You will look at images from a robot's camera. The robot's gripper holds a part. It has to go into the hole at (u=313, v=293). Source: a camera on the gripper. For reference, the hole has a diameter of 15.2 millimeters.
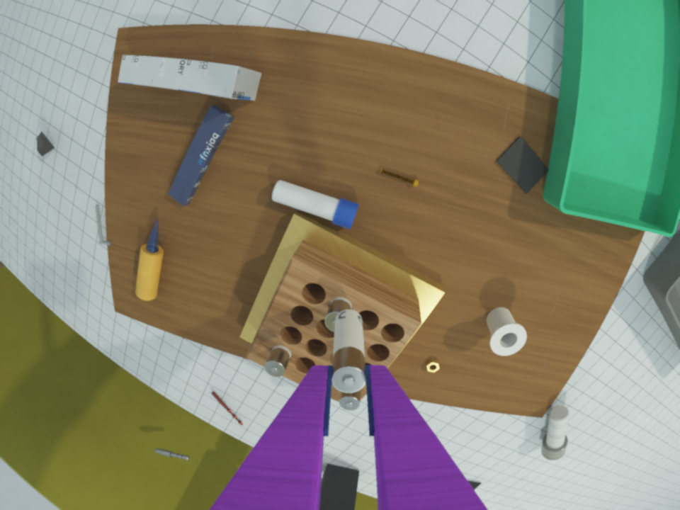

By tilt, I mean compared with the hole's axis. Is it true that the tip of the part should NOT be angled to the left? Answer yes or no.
yes

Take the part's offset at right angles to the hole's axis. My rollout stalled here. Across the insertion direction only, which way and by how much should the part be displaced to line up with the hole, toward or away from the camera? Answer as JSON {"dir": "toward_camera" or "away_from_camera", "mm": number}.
{"dir": "away_from_camera", "mm": 8.6}

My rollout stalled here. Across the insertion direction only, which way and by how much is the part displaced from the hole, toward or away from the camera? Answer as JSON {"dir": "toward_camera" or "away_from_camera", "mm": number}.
{"dir": "toward_camera", "mm": 8.6}

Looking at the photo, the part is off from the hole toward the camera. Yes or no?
Yes

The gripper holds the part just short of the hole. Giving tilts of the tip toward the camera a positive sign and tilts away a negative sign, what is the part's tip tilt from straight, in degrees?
-4.7°

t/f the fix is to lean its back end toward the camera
false

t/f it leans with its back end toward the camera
true

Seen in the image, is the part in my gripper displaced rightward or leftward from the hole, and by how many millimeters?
Rightward, 23.8 mm
